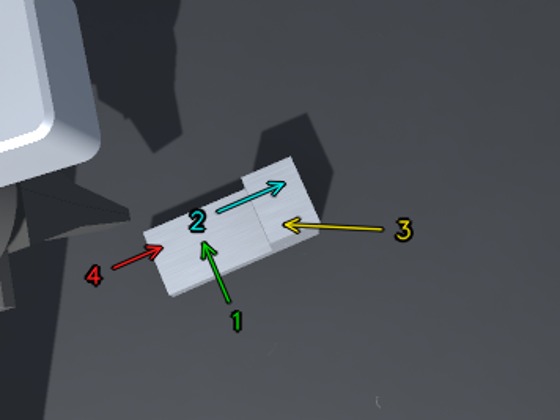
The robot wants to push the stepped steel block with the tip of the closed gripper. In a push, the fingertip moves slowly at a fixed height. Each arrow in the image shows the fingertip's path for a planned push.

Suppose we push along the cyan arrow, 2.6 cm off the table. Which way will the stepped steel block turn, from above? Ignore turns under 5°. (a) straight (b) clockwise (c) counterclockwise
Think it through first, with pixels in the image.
The push goes from (217, 211) to (282, 183).
In the image, it goes mostly right.
The center of mass is at (250, 222). Projected to the push's height, it's at (248, 218).
The push's line passes above the center of mass.
Pushing right, above the center of mass, turns it clockwise.
Answer: b
